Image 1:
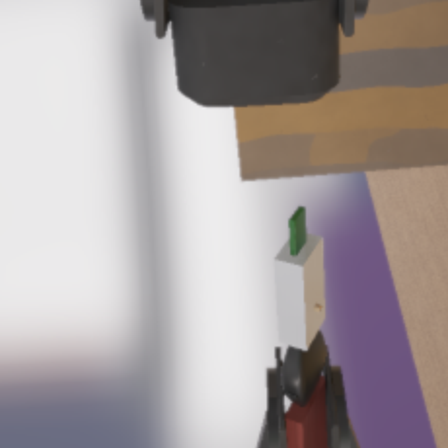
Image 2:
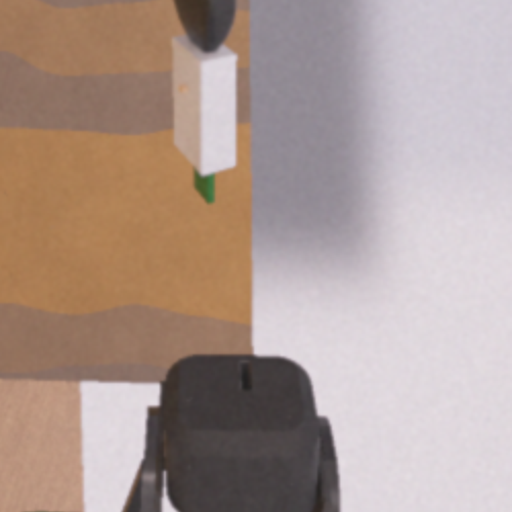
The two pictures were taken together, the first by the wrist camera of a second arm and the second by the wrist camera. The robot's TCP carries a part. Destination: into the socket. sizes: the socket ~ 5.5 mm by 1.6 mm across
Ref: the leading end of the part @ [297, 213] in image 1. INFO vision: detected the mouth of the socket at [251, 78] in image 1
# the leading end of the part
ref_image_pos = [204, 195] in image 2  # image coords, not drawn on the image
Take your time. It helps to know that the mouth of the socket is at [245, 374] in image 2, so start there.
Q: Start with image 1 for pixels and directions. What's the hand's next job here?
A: Turn the part 26° clockwise, as seen from its tail end. Shift the part 6.4 mm left and 6.8 mm towards the camera. Then push it straight in.
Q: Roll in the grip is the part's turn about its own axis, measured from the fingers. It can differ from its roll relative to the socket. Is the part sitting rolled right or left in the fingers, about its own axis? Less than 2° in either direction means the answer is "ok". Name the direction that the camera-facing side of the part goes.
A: Left
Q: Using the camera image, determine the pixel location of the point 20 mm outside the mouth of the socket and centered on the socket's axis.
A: [258, 188]
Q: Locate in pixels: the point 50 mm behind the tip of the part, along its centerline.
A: [307, 426]
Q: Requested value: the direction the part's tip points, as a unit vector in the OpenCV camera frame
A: [-0.08, -0.93, -0.35]
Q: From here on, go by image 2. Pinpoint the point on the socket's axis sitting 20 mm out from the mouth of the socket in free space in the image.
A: [247, 273]
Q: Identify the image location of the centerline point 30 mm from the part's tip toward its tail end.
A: [203, 19]
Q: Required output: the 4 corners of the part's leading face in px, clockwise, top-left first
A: [193, 187], [200, 185], [215, 202], [208, 205]
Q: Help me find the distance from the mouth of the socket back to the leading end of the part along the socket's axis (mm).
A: 29.4 mm
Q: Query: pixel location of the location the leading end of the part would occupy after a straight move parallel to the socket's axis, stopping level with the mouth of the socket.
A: [205, 342]
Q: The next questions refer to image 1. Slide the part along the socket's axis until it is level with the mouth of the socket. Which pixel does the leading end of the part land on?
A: [289, 60]
